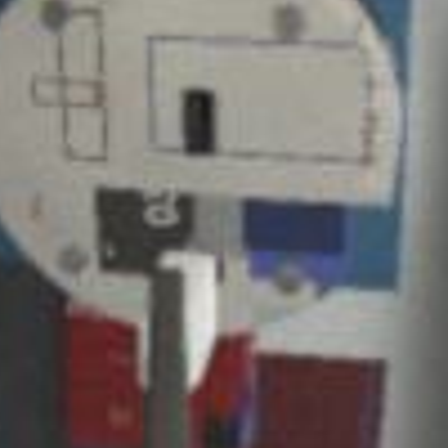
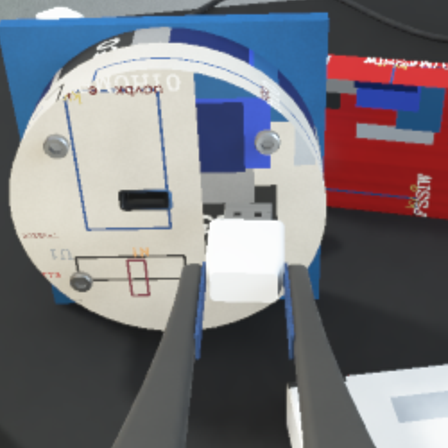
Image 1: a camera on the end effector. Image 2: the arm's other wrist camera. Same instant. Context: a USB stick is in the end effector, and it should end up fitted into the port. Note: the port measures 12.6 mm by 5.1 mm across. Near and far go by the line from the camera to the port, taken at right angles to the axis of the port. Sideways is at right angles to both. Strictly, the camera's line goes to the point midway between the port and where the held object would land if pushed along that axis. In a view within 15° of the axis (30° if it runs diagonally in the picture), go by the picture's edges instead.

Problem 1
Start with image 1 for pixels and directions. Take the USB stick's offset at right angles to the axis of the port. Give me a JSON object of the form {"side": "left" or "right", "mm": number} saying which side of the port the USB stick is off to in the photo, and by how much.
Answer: {"side": "right", "mm": 11.8}

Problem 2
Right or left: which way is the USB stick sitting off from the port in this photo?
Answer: right

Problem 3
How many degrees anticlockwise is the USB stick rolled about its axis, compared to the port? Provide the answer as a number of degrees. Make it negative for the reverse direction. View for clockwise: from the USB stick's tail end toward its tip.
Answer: -1.6

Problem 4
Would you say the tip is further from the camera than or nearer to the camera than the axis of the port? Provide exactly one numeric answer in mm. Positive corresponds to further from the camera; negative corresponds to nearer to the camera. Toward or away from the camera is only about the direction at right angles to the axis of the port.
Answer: 24.8
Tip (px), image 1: (199, 265)
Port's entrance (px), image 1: (199, 123)
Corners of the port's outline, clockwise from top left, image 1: (185, 91), (211, 93), (213, 153), (187, 152)
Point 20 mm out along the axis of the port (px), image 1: (175, 166)
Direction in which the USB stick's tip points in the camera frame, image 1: [0.18, -0.25, 0.95]
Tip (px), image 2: (248, 209)
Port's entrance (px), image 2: (145, 200)
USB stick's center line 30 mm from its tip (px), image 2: (244, 279)
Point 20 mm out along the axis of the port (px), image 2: (138, 245)
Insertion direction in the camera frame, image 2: [0.00, -0.62, 0.78]
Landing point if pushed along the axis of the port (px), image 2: (248, 195)
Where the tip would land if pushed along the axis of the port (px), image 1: (206, 249)

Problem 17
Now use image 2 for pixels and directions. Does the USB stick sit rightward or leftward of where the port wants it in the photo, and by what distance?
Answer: Rightward, 27.2 mm

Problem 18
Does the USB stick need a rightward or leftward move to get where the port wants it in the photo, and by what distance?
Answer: Leftward, 27.2 mm
